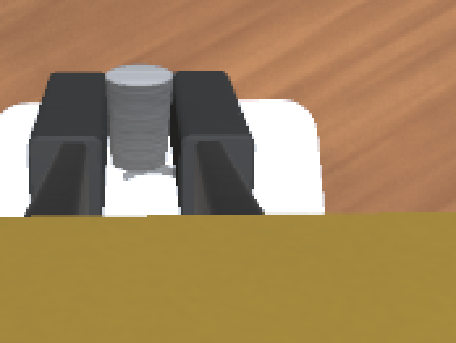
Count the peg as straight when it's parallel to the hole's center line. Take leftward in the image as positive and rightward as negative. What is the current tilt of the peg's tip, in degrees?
2°
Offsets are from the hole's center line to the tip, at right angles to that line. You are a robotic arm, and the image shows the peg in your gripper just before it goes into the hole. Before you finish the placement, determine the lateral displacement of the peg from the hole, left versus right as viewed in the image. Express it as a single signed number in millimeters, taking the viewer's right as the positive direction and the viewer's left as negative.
-3 mm
